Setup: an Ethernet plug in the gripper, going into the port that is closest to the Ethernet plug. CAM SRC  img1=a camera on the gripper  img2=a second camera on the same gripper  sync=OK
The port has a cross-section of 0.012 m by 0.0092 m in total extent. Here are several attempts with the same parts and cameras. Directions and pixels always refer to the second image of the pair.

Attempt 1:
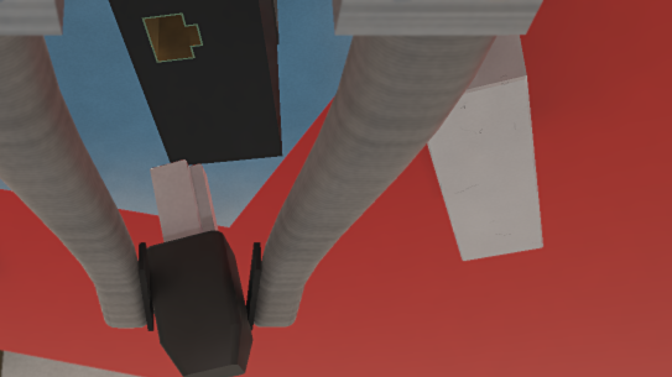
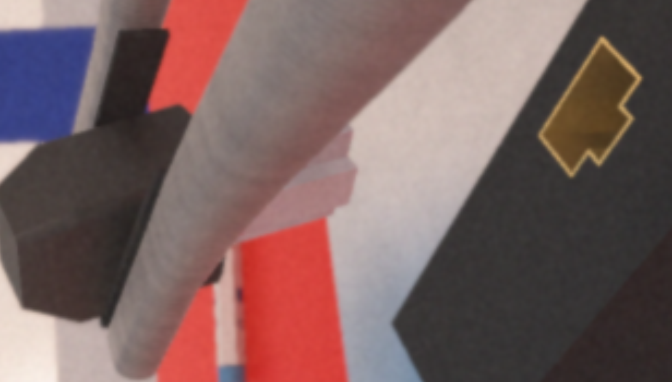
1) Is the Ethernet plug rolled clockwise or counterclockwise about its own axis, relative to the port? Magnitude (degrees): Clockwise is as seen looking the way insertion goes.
counterclockwise, 2 degrees
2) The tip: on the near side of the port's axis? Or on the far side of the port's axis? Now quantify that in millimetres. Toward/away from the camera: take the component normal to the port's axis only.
far side, 2.6 mm

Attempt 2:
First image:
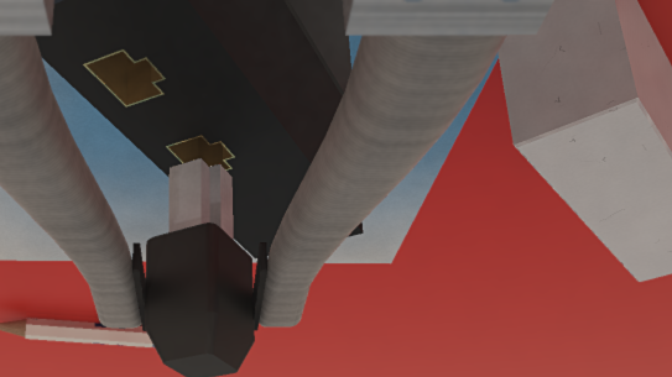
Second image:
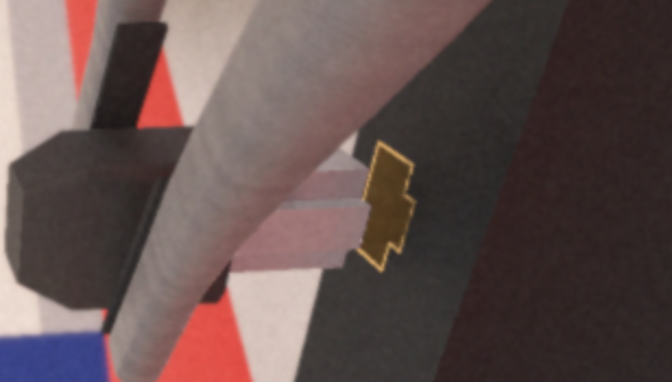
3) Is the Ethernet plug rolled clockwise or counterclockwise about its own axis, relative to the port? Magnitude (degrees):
0 degrees
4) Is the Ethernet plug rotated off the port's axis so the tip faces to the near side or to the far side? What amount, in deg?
0 degrees
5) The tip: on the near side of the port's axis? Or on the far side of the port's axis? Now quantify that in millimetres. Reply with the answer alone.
0.0 mm

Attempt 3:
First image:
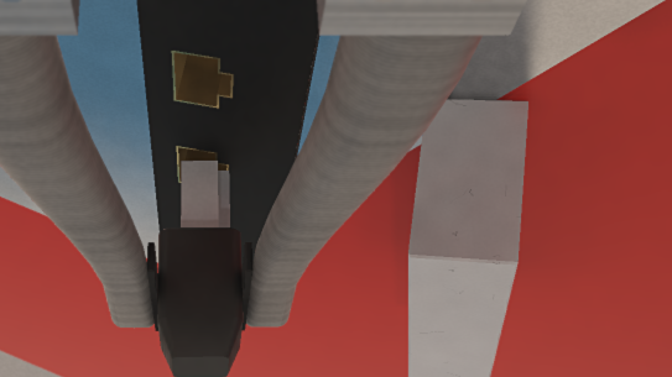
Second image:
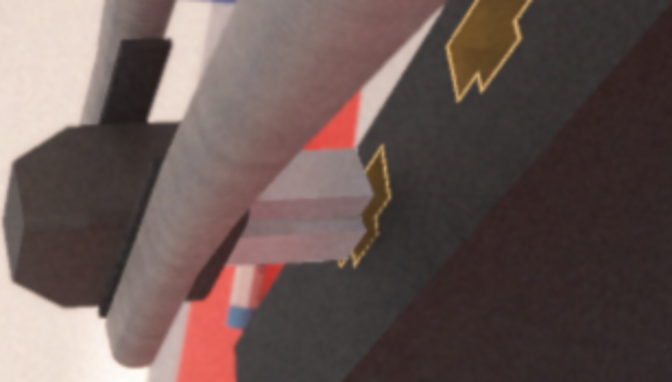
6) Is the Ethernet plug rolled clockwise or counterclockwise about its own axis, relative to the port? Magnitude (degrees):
0 degrees
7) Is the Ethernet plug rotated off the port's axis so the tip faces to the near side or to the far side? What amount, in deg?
far side, 8 degrees
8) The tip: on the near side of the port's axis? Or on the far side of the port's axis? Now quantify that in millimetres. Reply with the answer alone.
near side, 1.5 mm

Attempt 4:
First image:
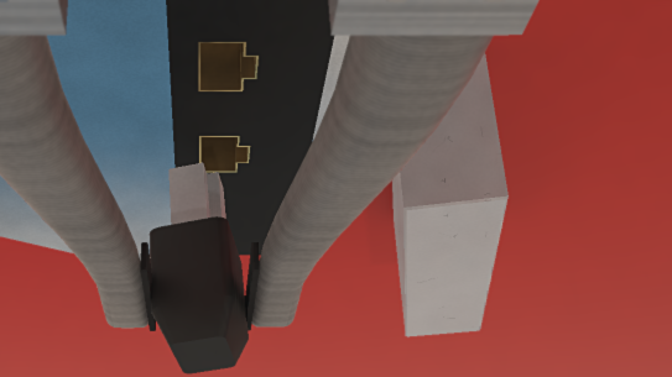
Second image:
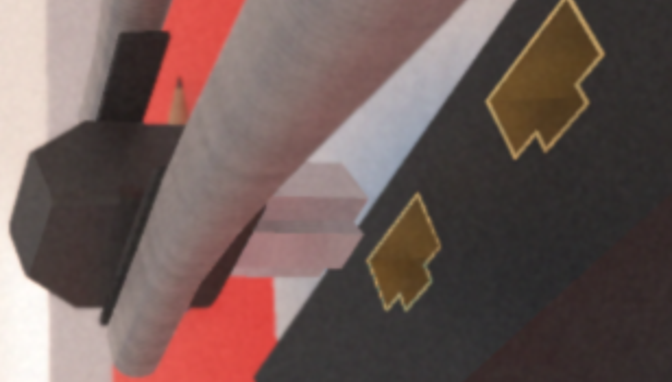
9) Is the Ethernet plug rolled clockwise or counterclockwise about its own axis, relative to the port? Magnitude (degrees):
counterclockwise, 12 degrees
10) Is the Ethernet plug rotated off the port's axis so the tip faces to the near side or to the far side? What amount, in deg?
far side, 9 degrees
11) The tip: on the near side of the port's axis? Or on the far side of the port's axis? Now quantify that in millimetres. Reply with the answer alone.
far side, 2.9 mm

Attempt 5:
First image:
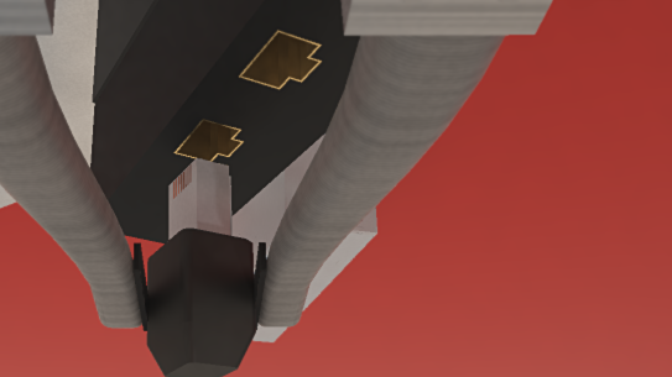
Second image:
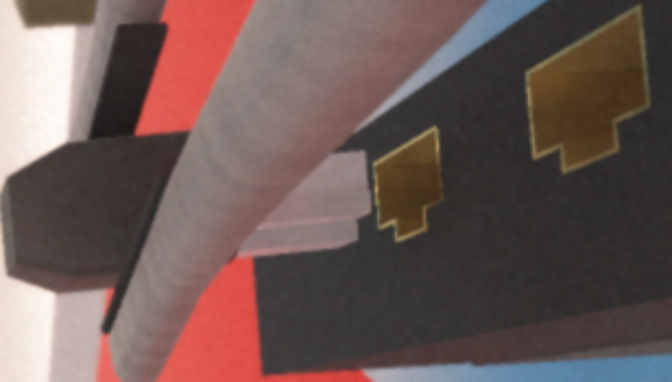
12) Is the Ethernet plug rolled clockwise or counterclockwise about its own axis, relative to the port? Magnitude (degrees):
clockwise, 2 degrees
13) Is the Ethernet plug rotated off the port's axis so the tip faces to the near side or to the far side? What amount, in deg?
near side, 1 degree
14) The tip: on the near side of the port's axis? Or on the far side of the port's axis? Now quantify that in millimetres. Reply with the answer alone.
far side, 3.8 mm
